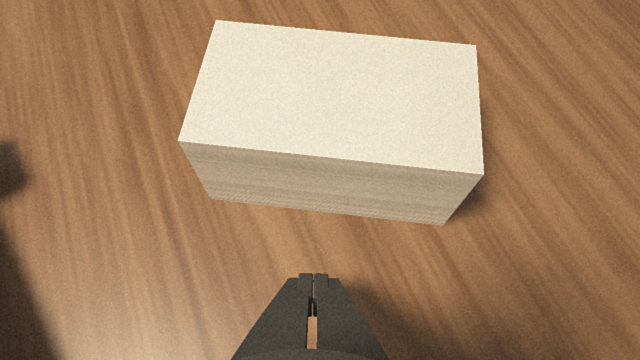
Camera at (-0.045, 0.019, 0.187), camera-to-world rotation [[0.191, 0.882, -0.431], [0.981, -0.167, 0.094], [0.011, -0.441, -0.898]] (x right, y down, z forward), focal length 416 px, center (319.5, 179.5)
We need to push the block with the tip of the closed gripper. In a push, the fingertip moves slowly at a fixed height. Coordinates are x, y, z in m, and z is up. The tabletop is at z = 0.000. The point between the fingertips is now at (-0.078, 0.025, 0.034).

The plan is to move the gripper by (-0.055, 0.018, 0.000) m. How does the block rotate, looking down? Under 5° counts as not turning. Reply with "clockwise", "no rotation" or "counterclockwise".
no rotation

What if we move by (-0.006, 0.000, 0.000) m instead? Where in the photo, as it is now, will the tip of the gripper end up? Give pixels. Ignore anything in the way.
(310, 266)
